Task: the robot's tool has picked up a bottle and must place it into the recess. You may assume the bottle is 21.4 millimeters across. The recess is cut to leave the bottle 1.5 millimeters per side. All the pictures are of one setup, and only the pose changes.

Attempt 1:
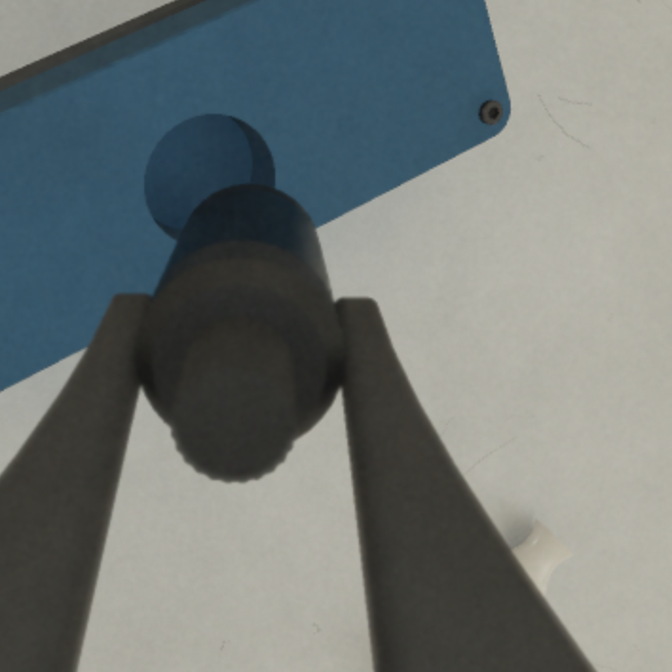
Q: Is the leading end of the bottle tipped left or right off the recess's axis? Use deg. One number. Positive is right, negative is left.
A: 21
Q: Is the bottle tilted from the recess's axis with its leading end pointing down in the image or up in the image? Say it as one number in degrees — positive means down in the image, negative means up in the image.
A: 2
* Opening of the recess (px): (211, 182)
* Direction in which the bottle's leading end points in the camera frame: [0.04, -0.23, 0.97]
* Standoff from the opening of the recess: 20 mm

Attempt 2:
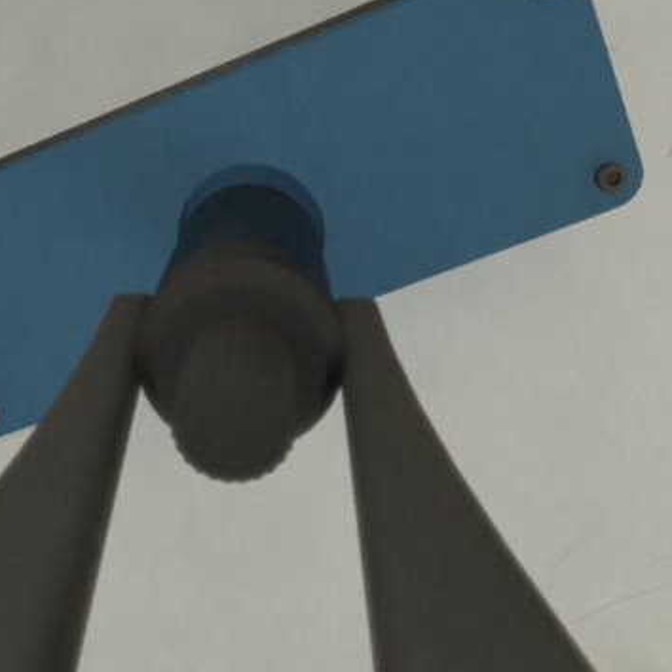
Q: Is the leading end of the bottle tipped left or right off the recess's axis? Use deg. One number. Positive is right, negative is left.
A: 0
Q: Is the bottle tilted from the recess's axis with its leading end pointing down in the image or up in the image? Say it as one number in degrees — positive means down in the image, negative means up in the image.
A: 0
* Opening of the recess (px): (251, 236)
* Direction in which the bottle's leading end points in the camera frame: [0.04, -0.23, 0.97]
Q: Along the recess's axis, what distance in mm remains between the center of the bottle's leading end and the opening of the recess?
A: Hard to tell when looking along the axis: probably 2 to 16 mm. A side view would help.

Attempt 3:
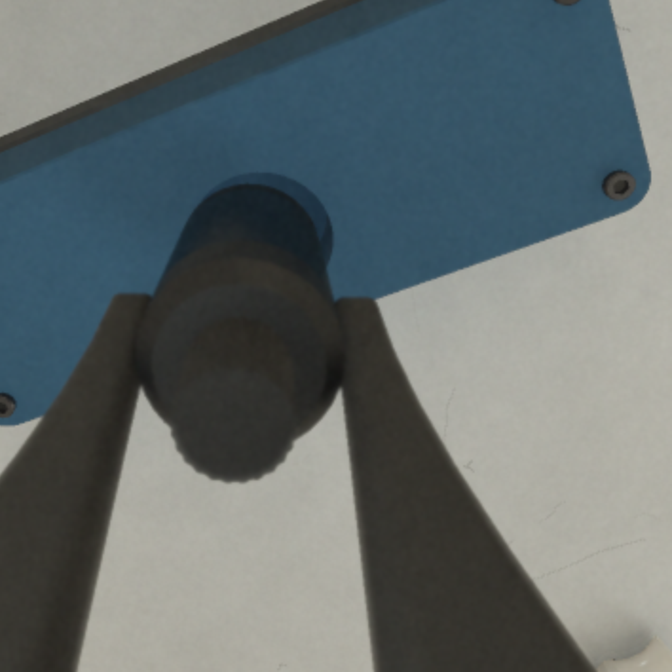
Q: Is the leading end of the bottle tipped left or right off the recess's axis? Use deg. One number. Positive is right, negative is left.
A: 1
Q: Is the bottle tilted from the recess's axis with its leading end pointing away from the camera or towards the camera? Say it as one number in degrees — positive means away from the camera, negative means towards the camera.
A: 8
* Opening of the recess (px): (260, 241)
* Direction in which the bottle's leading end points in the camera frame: [0.04, -0.23, 0.97]
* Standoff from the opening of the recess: 8 mm

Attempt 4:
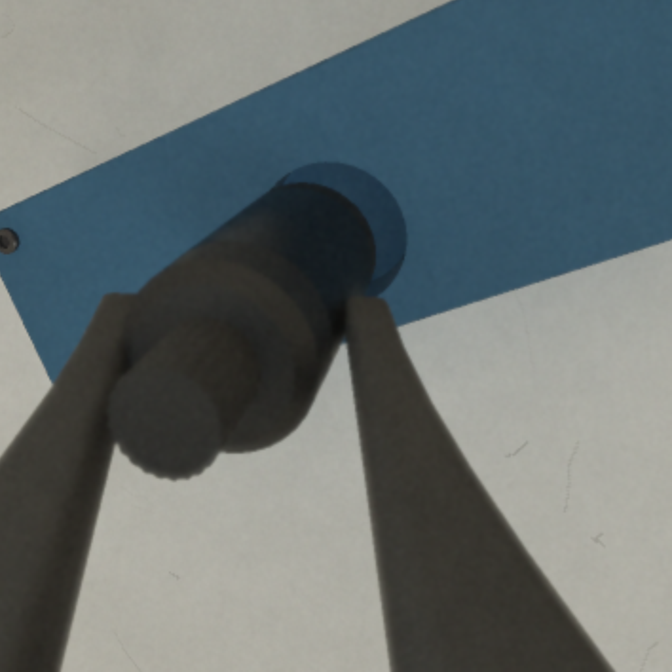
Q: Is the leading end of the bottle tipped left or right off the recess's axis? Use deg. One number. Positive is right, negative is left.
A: 1
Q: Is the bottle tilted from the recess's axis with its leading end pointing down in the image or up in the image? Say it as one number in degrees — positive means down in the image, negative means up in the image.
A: -1
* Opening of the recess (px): (329, 237)
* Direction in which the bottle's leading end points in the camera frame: [0.31, -0.23, 0.92]
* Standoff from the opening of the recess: 6 mm

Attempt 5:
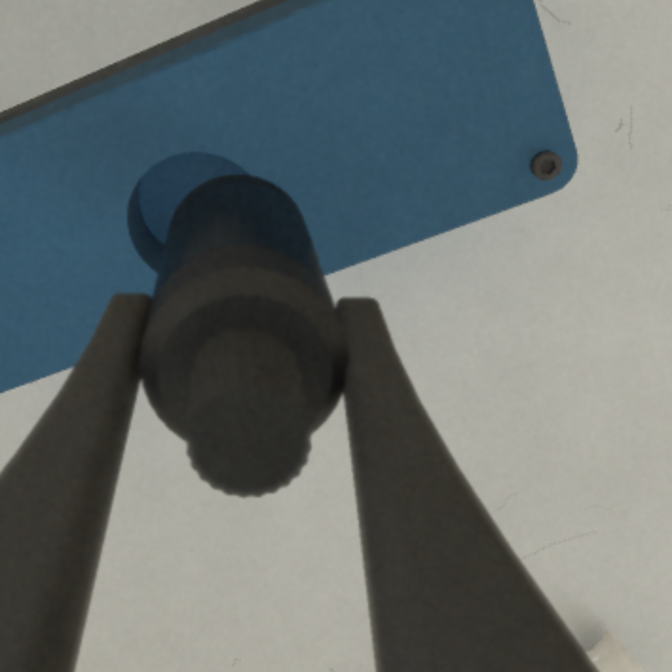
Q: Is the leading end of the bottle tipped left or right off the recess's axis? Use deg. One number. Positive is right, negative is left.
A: -3
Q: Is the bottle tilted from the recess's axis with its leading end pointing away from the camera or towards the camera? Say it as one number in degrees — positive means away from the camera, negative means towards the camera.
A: 3
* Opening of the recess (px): (197, 221)
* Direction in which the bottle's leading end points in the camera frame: [-0.01, -0.28, 0.96]
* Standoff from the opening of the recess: 12 mm

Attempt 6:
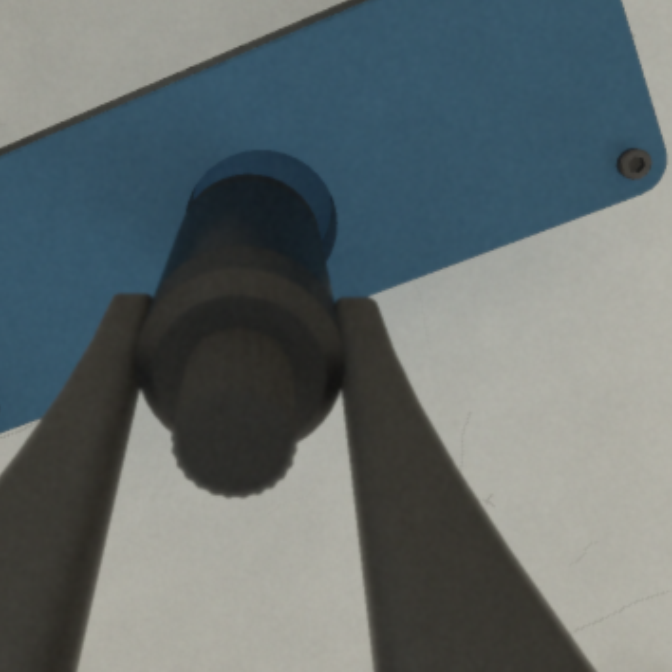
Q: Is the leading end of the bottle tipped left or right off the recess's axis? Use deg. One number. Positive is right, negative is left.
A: 0
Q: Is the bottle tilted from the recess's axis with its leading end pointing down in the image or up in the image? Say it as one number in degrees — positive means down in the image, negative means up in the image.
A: -3
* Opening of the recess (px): (260, 225)
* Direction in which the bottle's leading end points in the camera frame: [0.04, -0.29, 0.96]
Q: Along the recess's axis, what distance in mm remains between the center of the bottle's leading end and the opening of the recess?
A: Hard to tell when looking along the axis: probably 0 to 12 mm. A side view would help.
